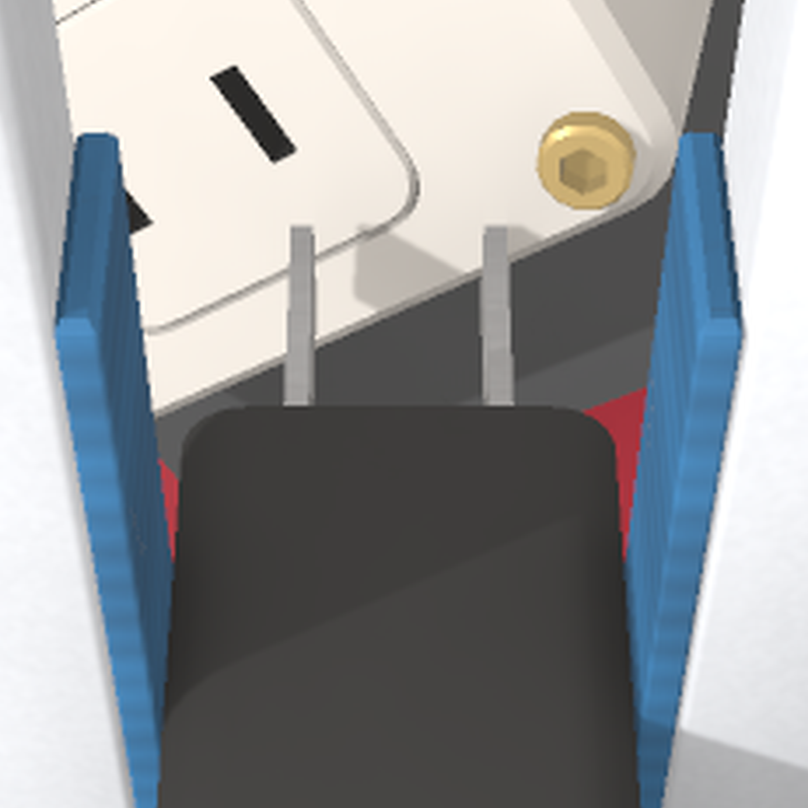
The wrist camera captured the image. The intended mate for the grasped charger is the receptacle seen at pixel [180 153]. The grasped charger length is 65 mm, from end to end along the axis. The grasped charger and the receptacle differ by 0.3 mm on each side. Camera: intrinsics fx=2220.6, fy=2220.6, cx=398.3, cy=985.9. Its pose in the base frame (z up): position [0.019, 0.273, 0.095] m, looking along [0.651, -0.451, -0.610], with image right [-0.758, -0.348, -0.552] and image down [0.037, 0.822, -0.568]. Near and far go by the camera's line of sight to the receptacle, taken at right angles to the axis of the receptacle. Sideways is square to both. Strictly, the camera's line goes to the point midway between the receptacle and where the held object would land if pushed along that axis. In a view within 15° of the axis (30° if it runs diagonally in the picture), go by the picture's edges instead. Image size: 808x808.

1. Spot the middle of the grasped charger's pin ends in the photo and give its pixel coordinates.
(398, 260)
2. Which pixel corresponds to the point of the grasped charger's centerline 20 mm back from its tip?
(398, 479)
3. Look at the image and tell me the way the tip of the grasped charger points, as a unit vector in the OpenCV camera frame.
[0.00, -0.85, 0.52]
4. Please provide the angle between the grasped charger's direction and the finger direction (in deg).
90 deg
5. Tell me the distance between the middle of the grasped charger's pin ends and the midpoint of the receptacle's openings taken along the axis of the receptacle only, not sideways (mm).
1.7 mm
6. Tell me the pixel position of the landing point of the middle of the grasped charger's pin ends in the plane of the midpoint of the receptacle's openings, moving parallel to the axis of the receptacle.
(403, 244)
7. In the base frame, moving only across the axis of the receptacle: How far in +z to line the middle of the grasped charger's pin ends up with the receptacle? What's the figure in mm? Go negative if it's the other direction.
12.6
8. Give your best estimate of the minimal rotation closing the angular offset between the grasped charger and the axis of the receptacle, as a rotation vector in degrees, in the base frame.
[10, 2, -8]
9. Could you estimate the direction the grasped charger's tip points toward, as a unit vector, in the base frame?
[0.31, -0.94, 0.17]
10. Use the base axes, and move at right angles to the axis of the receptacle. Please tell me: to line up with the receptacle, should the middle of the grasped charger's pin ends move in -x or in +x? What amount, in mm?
+x, 9.6 mm
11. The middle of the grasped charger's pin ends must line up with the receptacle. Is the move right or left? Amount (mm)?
left, 15.9 mm
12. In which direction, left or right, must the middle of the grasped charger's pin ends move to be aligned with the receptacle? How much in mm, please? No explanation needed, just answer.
left, 15.9 mm
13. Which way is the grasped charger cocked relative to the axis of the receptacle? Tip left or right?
left
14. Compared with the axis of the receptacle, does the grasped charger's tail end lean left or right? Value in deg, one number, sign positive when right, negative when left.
12
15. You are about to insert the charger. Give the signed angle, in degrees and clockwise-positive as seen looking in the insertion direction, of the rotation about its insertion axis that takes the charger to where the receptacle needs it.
-35°
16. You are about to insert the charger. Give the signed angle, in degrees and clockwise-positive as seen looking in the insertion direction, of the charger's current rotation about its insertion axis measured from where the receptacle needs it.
+35°
